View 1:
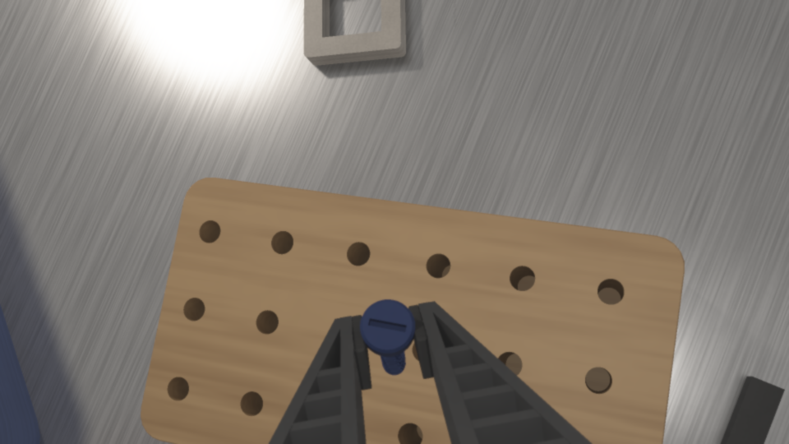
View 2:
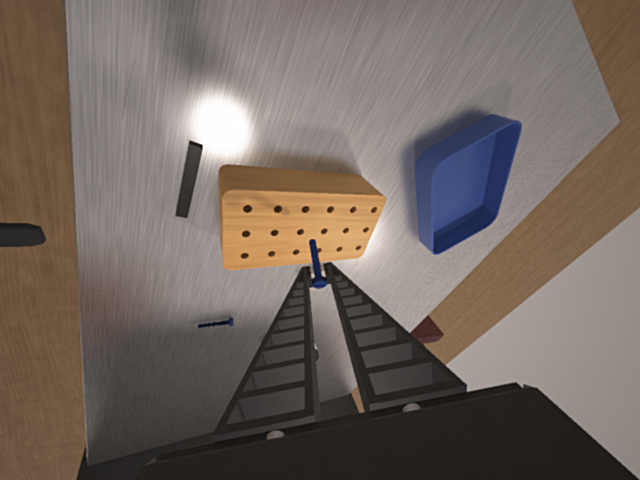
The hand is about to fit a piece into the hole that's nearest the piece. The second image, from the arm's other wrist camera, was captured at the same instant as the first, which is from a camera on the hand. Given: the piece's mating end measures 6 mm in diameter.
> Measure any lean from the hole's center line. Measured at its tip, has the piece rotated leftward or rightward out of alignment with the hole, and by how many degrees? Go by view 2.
Rightward, 14°

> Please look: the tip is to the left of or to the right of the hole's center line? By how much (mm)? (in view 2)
5.3 mm right

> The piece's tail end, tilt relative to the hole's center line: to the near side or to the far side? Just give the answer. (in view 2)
Far side

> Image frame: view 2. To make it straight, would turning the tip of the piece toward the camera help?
No

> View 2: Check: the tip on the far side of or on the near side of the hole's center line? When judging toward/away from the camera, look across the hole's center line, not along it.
Near side

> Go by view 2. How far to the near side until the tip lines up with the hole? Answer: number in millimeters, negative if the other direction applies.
-2.0
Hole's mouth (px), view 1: x=424, y=349
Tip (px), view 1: x=394, y=364
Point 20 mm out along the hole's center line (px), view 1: x=409, y=348
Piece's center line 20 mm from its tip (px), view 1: x=391, y=347
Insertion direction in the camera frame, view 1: [0.22, 0.16, 0.96]
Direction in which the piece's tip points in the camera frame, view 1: [0.03, 0.35, 0.94]
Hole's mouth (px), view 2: x=300, y=232
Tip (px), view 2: x=312, y=241
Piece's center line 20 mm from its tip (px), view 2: x=315, y=260
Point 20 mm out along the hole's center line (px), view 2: x=307, y=246
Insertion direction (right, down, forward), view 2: [-0.36, -0.61, 0.71]
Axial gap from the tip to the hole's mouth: 19.0 mm
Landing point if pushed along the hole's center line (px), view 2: x=305, y=227
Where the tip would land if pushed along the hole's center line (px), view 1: x=409, y=364

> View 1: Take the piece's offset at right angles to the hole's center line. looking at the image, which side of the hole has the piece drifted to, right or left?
left
